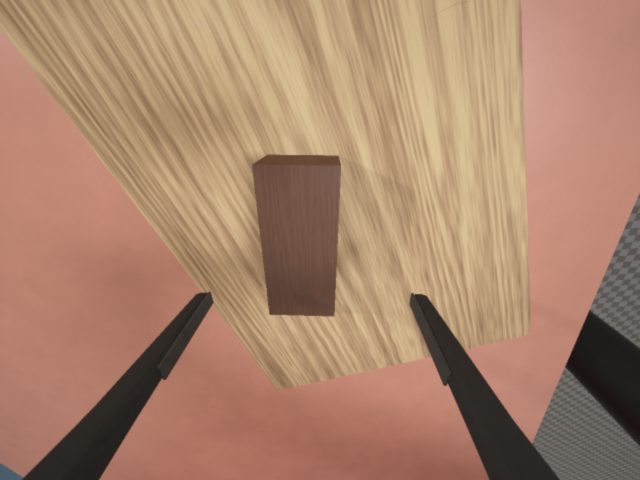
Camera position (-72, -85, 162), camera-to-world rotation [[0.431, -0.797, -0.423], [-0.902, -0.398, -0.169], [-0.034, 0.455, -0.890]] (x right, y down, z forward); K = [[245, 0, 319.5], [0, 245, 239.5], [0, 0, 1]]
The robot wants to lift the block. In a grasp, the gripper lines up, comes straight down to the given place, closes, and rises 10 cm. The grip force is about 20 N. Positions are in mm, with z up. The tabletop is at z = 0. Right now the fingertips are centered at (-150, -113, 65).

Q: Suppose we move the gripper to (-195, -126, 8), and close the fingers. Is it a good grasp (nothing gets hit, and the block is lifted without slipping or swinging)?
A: No
